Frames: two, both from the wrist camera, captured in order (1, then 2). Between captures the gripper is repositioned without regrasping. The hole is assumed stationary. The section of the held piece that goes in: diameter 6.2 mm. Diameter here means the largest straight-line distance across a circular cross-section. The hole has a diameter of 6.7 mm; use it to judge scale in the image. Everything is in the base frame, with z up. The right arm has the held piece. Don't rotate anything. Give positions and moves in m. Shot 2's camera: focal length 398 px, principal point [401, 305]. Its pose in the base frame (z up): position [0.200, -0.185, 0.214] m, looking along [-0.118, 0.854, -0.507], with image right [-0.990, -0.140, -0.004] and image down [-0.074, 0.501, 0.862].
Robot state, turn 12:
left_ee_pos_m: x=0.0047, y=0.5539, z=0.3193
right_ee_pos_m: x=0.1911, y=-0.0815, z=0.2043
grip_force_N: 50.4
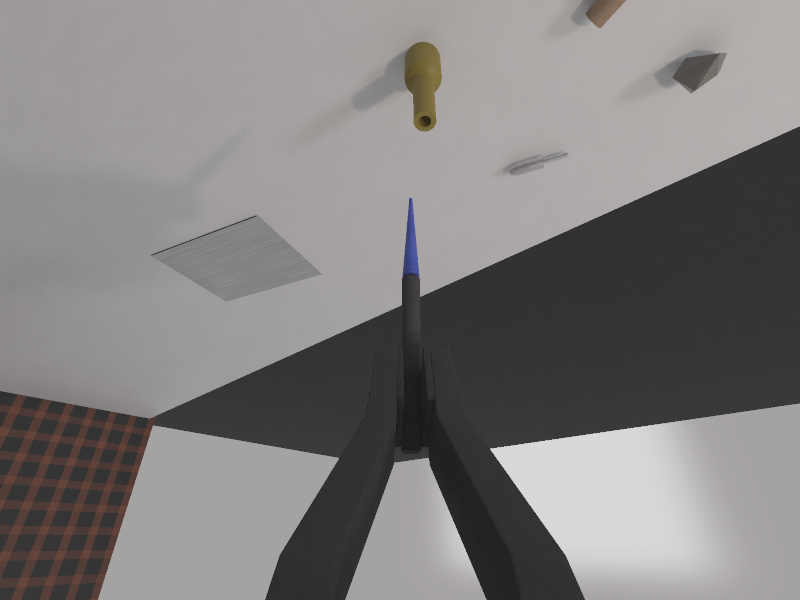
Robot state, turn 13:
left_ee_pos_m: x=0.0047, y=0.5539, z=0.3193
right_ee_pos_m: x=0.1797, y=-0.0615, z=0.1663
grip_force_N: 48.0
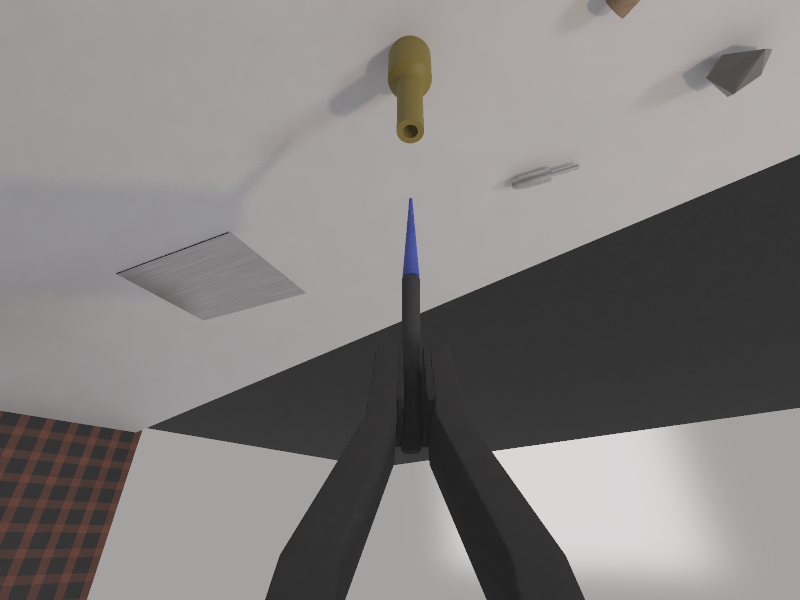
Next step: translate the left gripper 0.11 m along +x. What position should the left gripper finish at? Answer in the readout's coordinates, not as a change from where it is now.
x=0.1147, y=0.5539, z=0.3193
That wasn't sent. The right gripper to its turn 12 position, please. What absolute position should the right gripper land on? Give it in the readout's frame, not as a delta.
x=0.1911, y=-0.0815, z=0.2043
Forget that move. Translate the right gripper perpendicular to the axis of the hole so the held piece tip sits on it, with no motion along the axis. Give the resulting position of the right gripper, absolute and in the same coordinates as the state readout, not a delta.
x=0.1796, y=-0.0615, z=0.1663
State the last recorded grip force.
48.0 N
